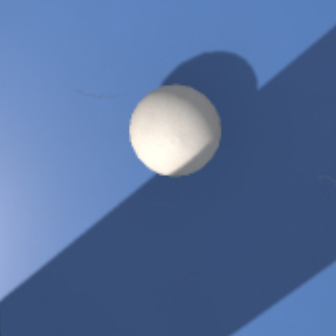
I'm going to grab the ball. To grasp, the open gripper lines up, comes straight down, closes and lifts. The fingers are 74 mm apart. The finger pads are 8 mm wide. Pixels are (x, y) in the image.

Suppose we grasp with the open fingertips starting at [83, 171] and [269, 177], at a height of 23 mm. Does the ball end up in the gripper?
No
